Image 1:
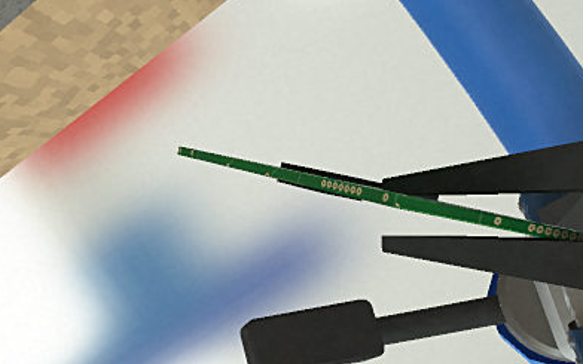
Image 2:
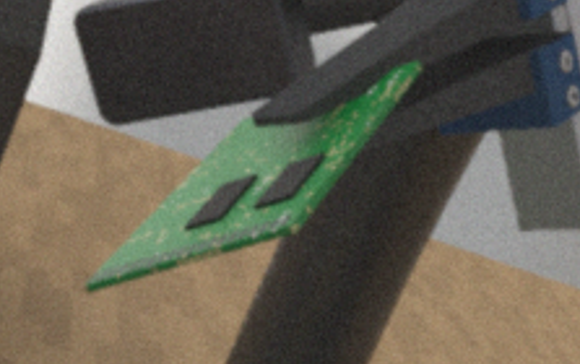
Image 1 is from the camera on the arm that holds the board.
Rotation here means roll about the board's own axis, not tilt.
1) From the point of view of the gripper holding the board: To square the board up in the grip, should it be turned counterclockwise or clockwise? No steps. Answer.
Counterclockwise
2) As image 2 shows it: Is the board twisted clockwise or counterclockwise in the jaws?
Counterclockwise
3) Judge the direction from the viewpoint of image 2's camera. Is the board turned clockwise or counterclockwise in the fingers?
Counterclockwise
